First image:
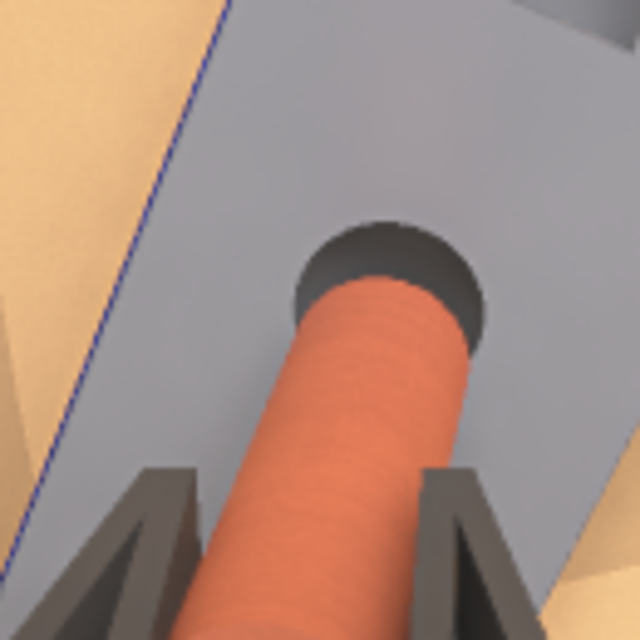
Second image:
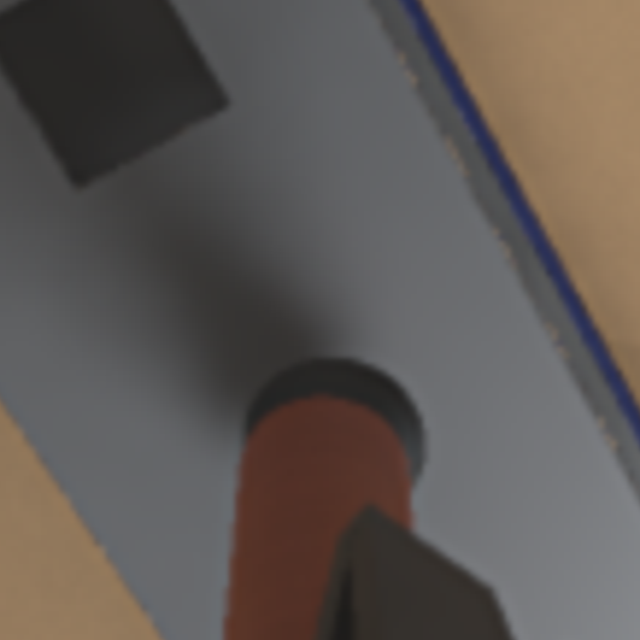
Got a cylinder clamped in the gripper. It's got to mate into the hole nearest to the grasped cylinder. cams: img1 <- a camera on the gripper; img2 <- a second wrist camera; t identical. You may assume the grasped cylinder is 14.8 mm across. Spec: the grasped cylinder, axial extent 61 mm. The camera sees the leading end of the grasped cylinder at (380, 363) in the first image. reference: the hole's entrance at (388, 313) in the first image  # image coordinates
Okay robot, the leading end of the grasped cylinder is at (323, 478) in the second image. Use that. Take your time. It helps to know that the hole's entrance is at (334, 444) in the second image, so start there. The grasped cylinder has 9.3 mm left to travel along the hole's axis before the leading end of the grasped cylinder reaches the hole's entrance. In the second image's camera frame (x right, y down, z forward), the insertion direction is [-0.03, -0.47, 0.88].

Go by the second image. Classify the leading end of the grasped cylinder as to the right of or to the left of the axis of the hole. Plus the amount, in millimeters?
0.6 mm left
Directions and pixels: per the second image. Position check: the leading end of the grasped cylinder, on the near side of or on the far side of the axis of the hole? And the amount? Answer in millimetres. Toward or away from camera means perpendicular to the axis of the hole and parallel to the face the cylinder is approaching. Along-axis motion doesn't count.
0.4 mm to the near side
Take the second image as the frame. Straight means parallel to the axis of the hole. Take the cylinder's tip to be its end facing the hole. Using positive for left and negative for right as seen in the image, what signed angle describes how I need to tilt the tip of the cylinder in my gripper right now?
-2°
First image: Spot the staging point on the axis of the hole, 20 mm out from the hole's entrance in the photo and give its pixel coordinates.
(370, 405)
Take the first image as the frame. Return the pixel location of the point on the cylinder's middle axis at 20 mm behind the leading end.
(350, 459)
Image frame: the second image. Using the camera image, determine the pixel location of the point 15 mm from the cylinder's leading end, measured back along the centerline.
(323, 545)
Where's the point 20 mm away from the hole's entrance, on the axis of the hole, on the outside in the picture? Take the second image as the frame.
(326, 533)
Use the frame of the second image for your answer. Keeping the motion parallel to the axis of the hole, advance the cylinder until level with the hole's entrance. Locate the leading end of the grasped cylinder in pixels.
(327, 439)
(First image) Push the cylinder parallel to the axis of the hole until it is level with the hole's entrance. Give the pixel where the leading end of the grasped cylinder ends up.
(388, 322)
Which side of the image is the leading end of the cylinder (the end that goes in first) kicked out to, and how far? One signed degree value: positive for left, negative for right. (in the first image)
-2°
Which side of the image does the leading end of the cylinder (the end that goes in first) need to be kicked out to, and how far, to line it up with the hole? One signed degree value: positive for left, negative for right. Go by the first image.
2°
